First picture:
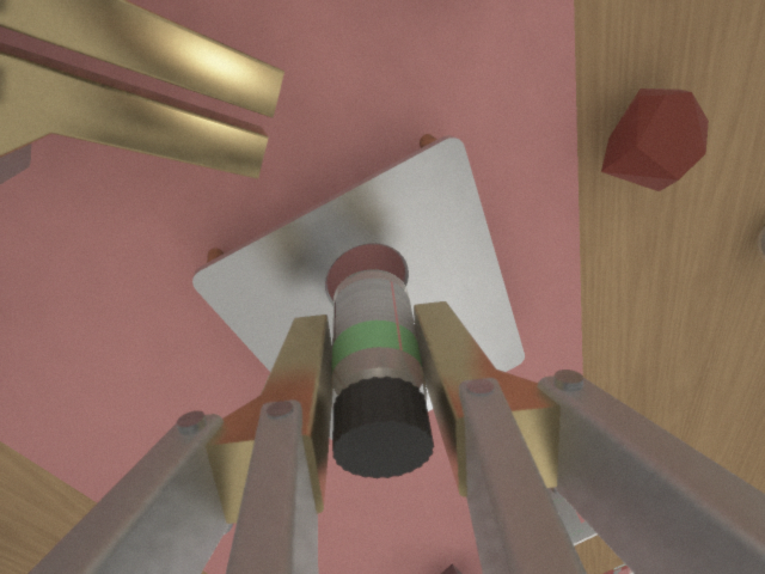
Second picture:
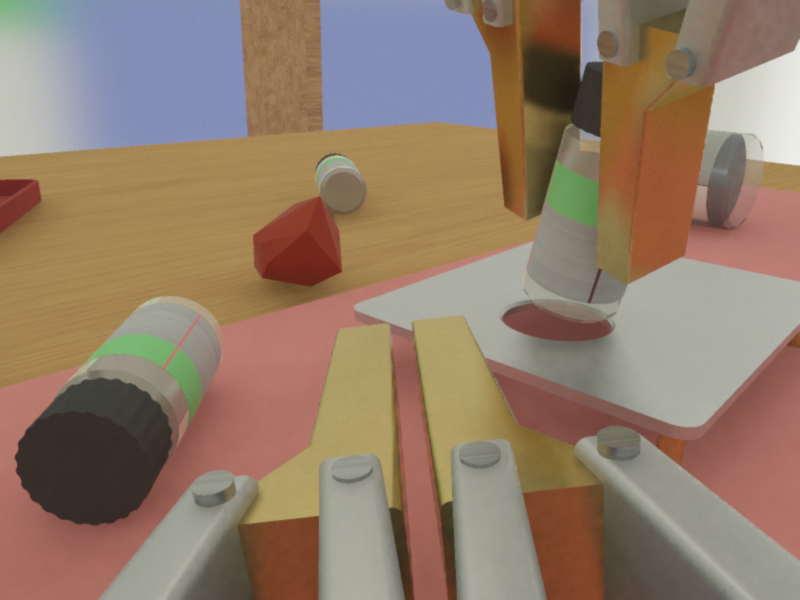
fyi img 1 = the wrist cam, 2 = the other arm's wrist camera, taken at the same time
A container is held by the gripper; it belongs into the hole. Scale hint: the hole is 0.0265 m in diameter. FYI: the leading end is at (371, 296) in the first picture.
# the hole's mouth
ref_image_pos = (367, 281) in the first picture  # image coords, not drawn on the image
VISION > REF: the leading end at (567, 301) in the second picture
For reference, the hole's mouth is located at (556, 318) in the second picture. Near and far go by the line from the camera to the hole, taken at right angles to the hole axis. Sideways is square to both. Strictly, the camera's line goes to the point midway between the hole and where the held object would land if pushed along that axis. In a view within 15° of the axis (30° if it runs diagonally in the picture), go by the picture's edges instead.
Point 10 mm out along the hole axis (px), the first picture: (375, 299)
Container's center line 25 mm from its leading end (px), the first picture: (375, 352)
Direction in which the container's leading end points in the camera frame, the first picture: [-0.05, -0.62, 0.79]
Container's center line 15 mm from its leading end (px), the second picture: (585, 247)
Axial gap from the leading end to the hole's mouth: 4.1 mm
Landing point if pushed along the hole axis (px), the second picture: (566, 316)
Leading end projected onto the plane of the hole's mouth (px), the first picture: (367, 289)
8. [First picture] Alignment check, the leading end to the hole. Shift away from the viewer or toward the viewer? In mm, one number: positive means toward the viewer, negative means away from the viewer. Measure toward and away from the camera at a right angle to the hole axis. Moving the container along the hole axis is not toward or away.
2.8
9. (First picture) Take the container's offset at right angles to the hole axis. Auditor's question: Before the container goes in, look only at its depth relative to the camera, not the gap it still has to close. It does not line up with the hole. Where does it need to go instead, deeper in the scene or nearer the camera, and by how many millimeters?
Nearer the camera, 2.8 mm
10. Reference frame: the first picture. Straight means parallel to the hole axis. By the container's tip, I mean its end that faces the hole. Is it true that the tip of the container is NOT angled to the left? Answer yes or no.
yes
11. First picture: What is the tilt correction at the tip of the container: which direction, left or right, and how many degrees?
Left, 12°
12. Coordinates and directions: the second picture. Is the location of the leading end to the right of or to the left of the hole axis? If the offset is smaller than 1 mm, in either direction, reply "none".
Right
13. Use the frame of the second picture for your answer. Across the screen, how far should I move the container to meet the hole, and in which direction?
2.3 mm to the left
